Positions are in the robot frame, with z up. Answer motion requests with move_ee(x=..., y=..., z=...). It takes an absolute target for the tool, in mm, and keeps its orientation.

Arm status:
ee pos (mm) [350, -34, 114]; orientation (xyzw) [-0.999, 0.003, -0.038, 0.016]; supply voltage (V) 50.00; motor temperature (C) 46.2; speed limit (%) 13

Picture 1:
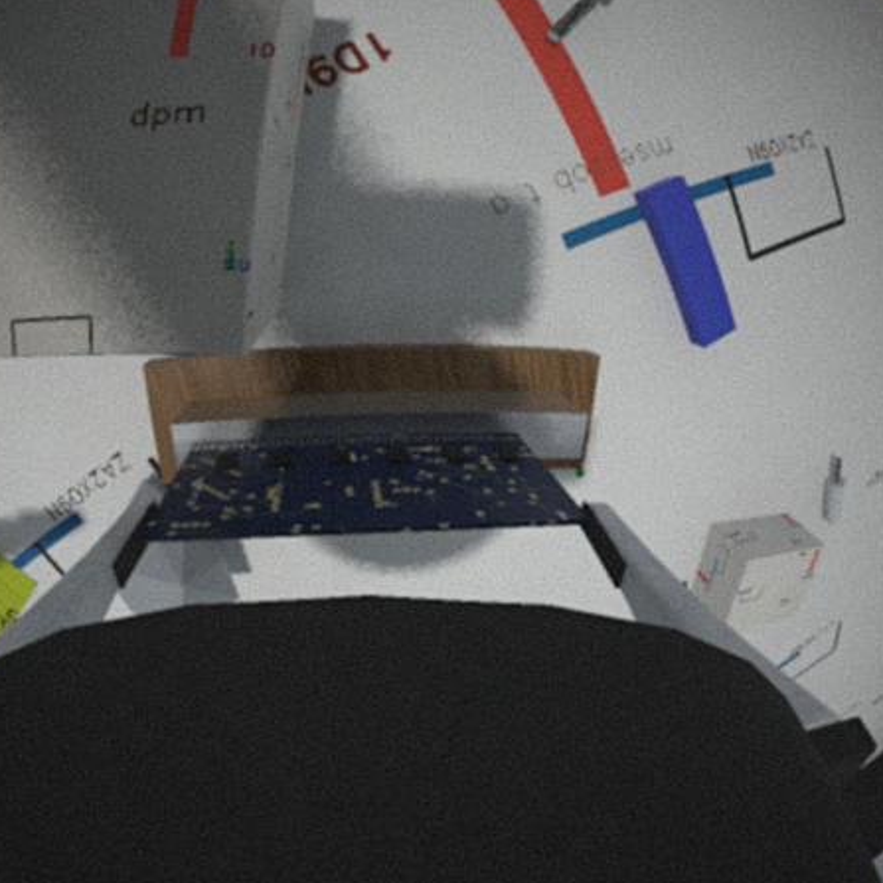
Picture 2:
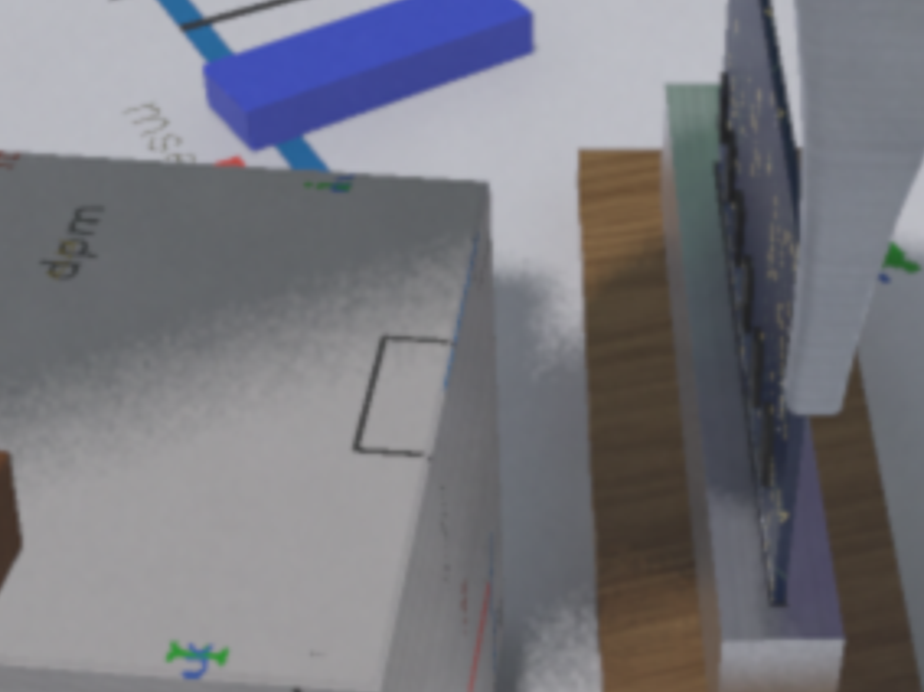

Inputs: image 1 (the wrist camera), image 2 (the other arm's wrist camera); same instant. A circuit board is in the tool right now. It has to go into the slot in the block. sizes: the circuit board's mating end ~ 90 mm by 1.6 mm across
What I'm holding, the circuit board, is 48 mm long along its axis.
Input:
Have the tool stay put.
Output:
move_ee(x=350, y=-34, z=114)
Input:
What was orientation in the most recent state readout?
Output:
[-0.999, 0.003, -0.038, 0.016]
